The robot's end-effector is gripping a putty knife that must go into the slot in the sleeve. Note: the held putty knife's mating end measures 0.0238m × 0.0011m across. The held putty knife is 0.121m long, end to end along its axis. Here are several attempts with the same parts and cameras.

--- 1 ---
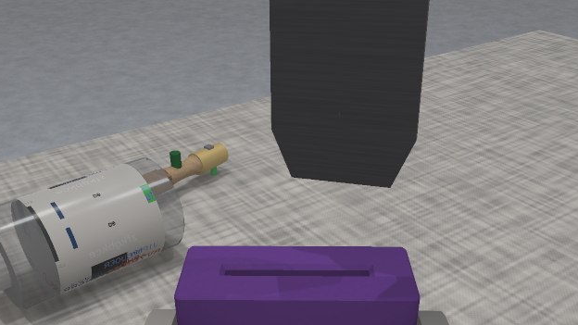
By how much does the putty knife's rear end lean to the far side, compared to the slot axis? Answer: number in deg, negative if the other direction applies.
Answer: 5
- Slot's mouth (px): (297, 269)
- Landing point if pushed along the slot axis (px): (336, 257)

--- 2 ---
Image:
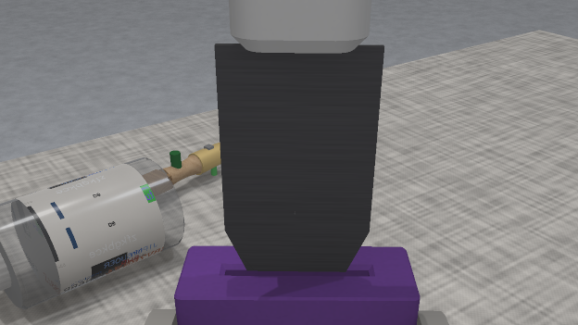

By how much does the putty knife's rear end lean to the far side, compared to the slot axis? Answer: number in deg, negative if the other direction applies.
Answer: 0
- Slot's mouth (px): (297, 269)
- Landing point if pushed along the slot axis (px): (296, 271)
